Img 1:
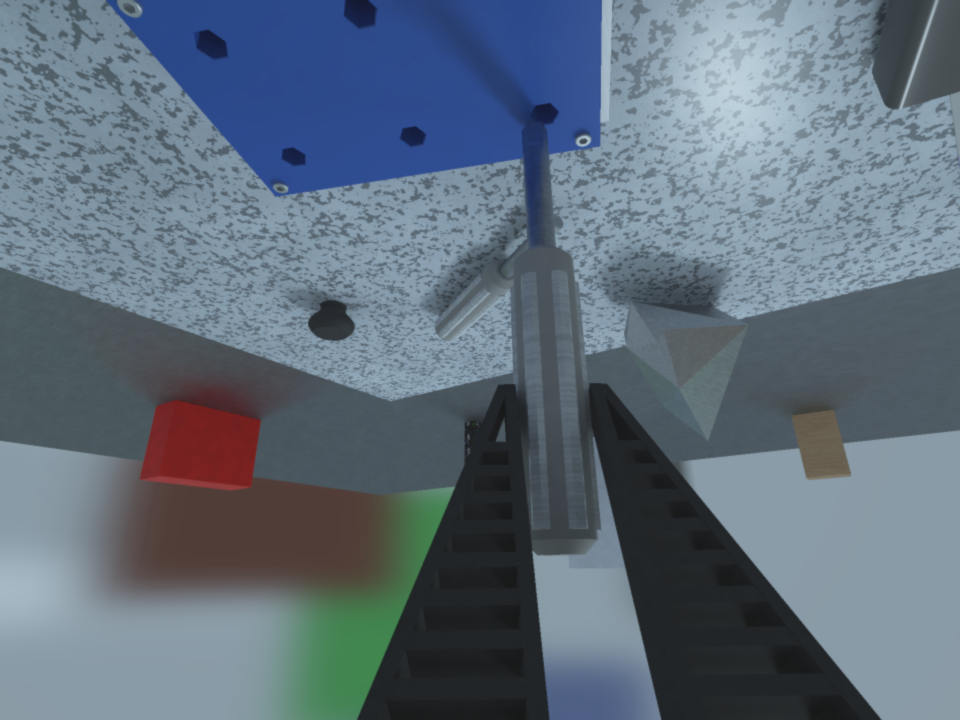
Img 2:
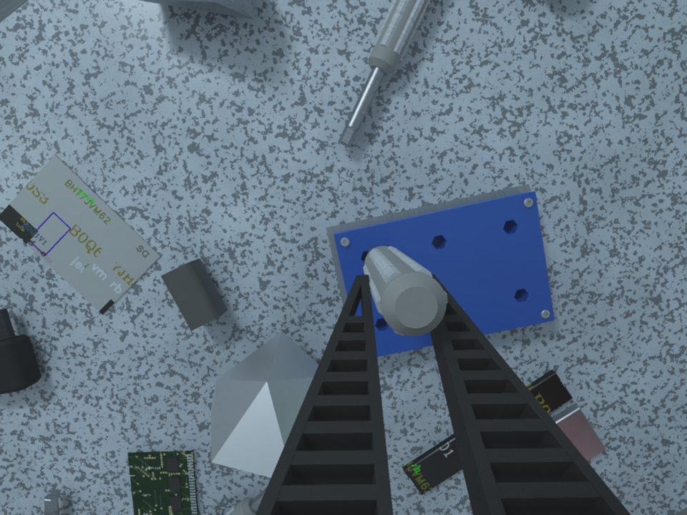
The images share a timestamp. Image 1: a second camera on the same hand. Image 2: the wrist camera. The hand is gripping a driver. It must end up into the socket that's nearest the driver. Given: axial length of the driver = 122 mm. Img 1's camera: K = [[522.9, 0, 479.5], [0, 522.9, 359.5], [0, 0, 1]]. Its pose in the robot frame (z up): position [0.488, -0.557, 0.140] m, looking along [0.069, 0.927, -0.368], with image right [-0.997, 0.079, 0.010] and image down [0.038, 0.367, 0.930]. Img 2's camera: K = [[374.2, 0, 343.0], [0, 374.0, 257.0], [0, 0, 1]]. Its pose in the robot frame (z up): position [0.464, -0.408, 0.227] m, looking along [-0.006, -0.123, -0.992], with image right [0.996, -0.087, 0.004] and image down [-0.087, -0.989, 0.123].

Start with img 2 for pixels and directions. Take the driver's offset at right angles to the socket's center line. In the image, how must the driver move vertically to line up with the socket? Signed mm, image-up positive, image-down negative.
-3.2 mm
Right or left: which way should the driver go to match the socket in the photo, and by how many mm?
Left, 2.8 mm
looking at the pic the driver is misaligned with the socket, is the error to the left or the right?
to the right
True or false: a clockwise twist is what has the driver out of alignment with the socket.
True
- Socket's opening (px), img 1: [544, 114]
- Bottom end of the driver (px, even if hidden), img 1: [534, 129]
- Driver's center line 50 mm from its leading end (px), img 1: [543, 270]
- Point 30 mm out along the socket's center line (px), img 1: [550, 195]
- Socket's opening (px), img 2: [368, 257]
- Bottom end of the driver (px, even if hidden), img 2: [373, 252]
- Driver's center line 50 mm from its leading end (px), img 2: [383, 265]
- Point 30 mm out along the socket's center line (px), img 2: [372, 264]
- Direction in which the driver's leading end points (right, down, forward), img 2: [0.00, -0.12, 0.99]
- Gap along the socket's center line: 2.5 mm
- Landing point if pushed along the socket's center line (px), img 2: [373, 252]
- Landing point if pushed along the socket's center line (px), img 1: [533, 123]
